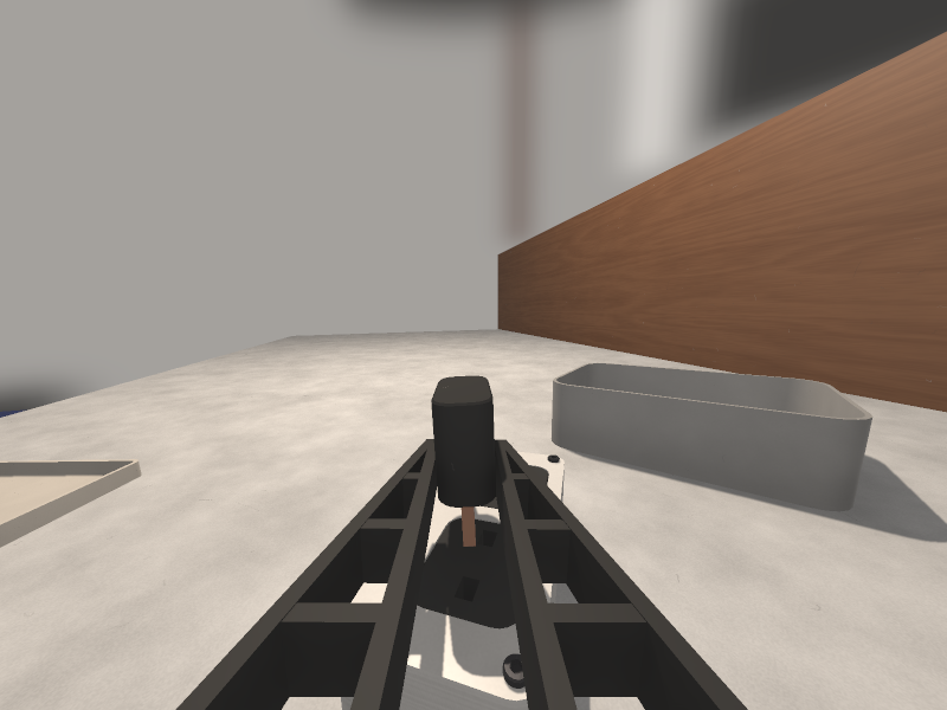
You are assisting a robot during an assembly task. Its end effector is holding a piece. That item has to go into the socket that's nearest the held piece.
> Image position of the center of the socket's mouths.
[478, 560]
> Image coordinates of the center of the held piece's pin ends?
[469, 519]
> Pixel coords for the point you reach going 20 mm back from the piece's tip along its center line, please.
[466, 469]
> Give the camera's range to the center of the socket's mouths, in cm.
12.1 cm
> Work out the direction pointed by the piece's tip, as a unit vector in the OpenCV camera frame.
[0.05, 0.98, 0.19]
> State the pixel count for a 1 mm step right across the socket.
3.2
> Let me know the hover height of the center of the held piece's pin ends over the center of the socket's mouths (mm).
3 mm
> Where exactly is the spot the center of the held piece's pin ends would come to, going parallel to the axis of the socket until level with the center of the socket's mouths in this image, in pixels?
[469, 526]
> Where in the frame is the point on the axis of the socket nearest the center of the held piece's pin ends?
[478, 553]
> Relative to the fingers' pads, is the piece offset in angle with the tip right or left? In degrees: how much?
Right, 3°
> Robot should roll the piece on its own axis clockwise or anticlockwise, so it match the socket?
clockwise
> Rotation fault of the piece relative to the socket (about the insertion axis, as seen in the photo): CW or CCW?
CCW
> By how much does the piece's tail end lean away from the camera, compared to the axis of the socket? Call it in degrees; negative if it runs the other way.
-1
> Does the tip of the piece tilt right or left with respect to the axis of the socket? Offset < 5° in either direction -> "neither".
neither
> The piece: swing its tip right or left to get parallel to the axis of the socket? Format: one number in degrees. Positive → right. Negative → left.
-2
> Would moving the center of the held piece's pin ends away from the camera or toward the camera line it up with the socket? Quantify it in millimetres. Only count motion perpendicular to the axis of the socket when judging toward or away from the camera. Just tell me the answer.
Toward, 17 mm
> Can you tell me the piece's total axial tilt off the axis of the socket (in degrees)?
2°
